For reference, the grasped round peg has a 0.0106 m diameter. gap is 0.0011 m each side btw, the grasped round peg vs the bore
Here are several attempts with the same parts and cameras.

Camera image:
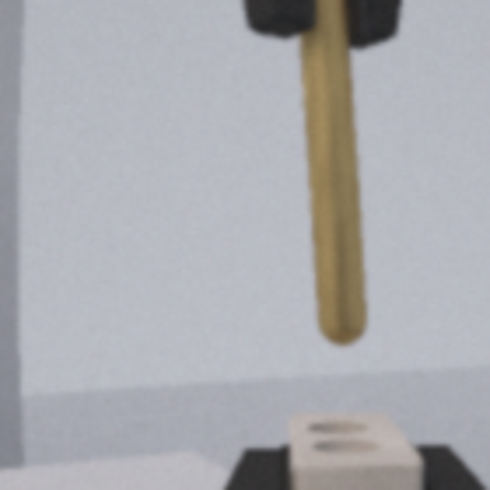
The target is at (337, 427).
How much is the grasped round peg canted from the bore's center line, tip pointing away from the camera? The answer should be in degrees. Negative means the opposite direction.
2

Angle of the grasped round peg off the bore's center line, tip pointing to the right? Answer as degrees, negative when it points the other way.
3
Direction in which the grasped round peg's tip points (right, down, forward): [0.07, 0.97, 0.22]
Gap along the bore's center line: 17.0 mm

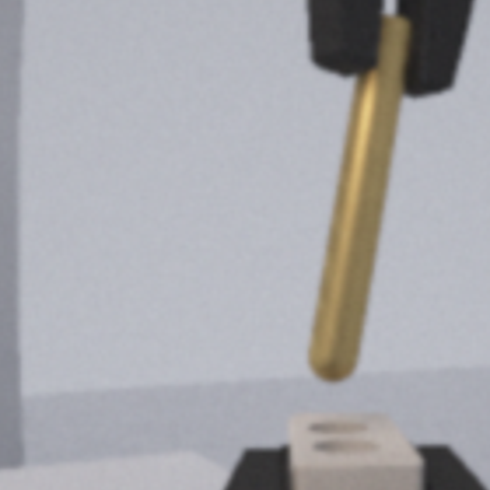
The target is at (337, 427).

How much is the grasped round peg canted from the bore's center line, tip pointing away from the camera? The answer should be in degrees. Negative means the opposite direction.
-7

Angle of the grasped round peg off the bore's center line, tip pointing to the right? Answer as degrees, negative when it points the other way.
-10
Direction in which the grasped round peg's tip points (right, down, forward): [-0.17, 0.98, 0.07]
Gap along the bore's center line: 10.0 mm

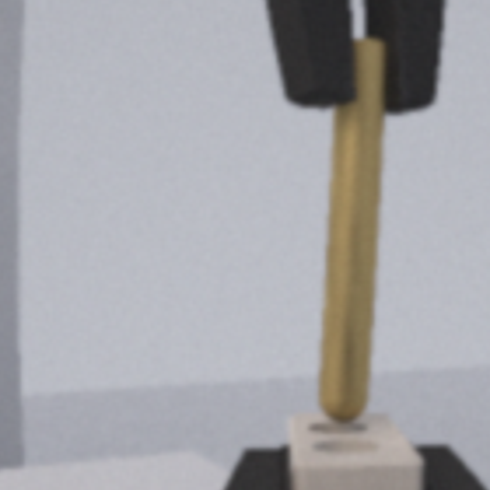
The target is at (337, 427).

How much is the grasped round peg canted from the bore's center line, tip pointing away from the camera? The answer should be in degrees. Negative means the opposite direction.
-2

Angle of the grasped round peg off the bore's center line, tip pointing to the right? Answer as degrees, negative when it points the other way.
-4
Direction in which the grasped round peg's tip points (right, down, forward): [-0.05, 0.98, 0.17]
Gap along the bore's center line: 1.6 mm

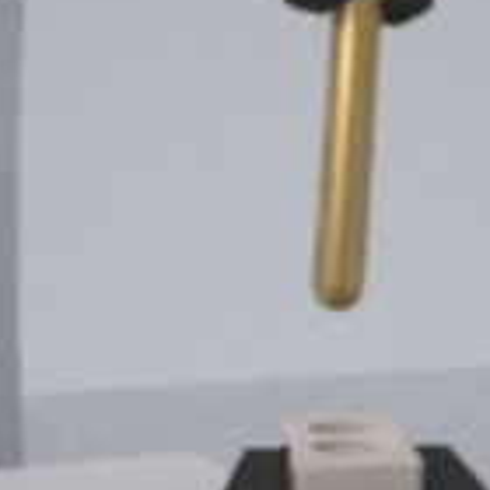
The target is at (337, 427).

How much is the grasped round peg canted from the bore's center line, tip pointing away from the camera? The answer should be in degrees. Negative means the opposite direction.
-10

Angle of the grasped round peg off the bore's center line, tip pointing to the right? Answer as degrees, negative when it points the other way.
-5
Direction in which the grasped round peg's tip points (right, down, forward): [-0.08, 1.00, 0.03]
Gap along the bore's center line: 24.8 mm

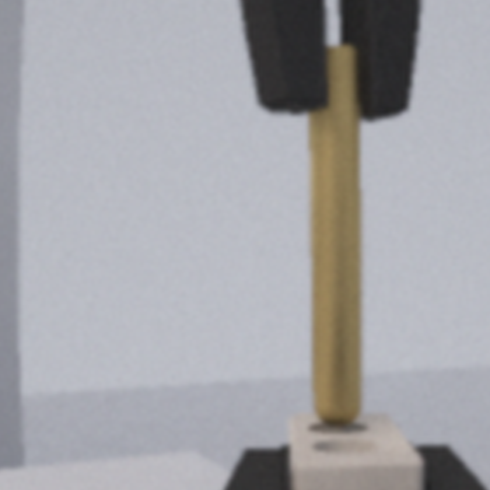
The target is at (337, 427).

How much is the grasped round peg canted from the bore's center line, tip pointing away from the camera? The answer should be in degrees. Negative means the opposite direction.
0

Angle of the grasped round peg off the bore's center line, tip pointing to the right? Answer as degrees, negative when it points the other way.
0
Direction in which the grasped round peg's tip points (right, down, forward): [0.02, 0.98, 0.19]
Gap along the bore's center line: 0.1 mm

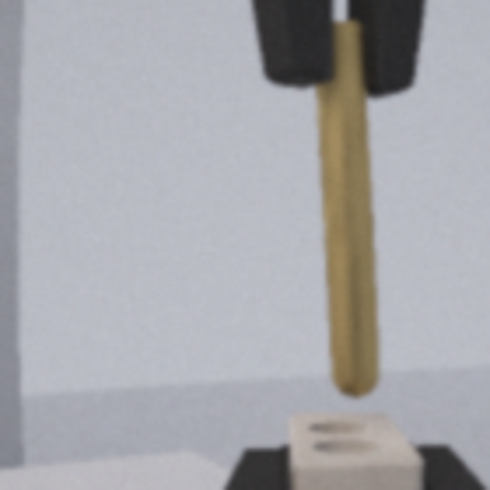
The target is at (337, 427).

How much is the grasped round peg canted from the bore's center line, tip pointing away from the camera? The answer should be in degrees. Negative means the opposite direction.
1

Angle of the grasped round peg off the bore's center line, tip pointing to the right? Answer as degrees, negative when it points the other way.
2
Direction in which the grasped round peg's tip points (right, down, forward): [0.06, 0.98, 0.21]
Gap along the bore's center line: 5.9 mm

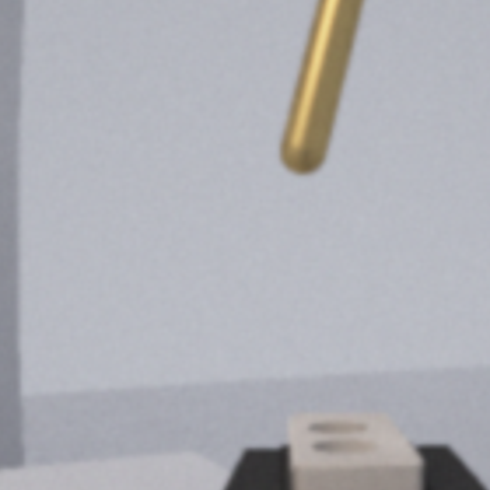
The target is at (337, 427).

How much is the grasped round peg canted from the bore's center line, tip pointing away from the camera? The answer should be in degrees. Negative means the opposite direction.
-9

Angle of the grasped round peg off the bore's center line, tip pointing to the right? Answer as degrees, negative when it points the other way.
-14
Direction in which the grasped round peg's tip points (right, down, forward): [-0.23, 0.97, 0.05]
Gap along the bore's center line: 54.2 mm
